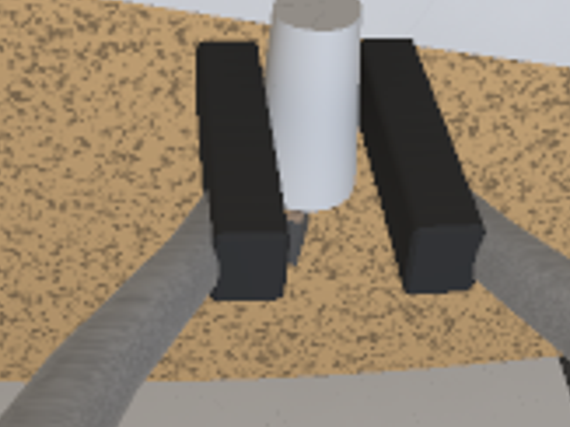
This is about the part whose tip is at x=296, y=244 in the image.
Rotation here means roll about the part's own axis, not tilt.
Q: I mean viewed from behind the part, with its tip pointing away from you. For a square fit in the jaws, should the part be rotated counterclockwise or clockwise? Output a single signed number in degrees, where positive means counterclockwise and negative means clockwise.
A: 16.8

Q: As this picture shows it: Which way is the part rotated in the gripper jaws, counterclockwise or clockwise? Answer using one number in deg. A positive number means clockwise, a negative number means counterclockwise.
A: 16.8

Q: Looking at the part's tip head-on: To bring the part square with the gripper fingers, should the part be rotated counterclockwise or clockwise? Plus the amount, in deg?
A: 16.8° clockwise
